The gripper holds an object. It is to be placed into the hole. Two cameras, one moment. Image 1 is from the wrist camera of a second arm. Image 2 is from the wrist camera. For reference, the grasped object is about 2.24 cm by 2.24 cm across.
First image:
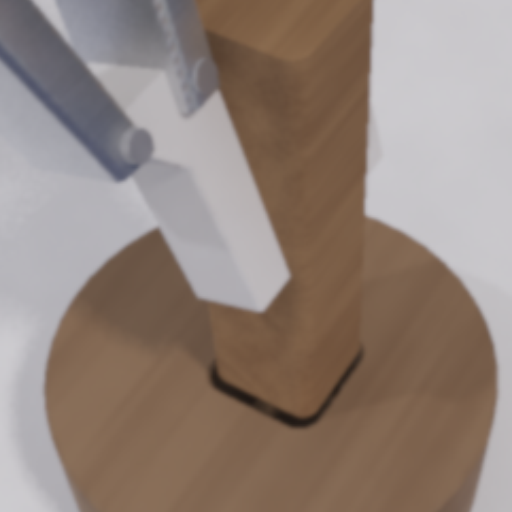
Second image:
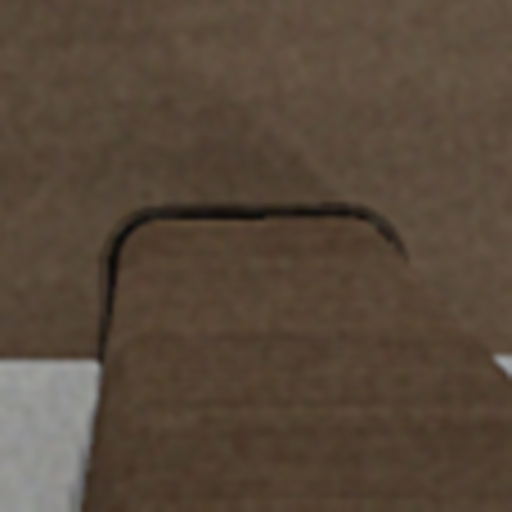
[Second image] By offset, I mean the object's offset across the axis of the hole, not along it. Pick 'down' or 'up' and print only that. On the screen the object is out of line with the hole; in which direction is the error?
up
